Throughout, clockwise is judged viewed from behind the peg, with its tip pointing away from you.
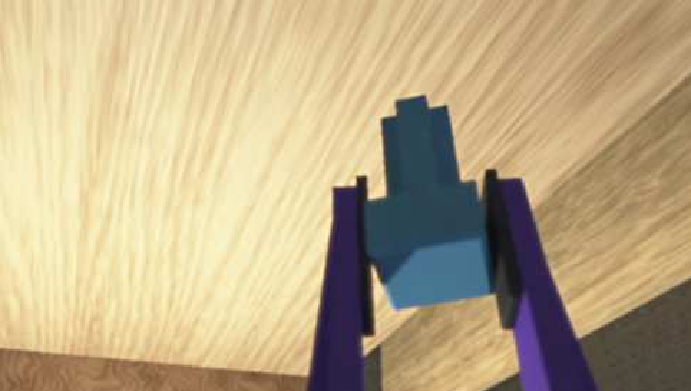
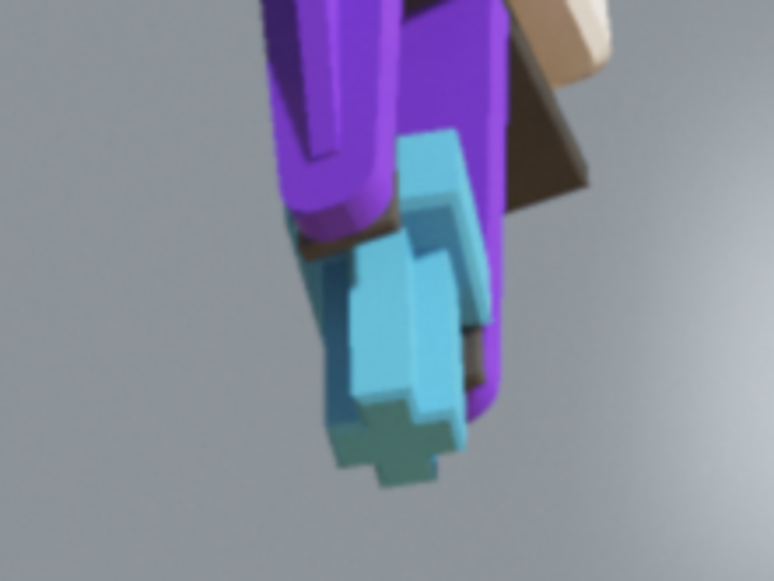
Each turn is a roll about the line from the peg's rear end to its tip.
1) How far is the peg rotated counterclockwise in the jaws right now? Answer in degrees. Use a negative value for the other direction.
12
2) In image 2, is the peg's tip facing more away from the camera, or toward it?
Toward
